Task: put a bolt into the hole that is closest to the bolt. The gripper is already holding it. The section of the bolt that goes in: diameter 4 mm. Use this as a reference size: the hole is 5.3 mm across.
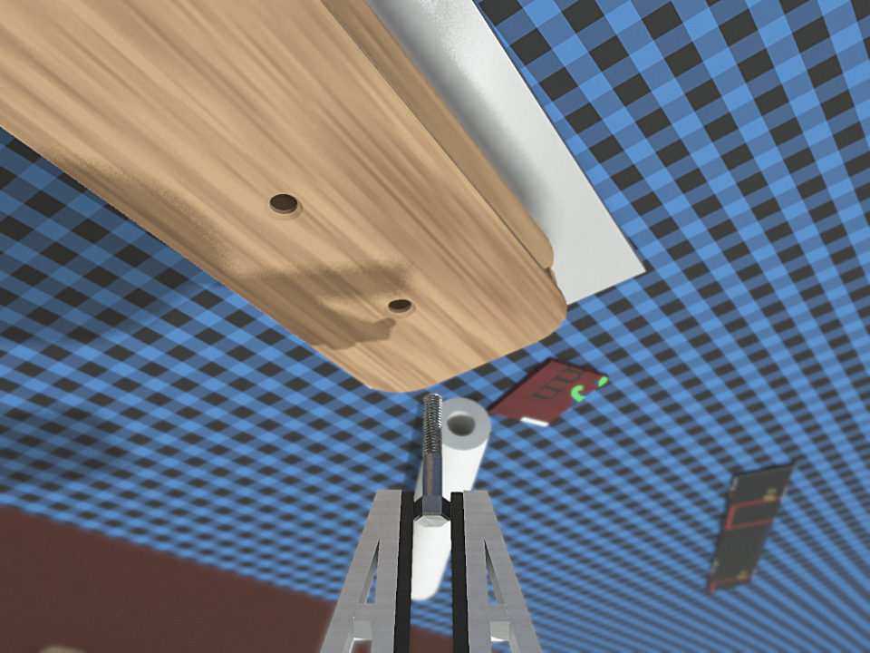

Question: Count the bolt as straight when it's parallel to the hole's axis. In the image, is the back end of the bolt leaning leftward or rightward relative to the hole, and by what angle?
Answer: Leftward, 7°

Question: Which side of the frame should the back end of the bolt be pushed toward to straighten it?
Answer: Right

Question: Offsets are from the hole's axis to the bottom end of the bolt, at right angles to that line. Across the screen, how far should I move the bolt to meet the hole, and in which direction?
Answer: 4.8 mm to the left

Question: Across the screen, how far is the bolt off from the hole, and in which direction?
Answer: 4.8 mm to the right

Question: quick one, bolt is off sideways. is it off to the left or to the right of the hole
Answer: to the right
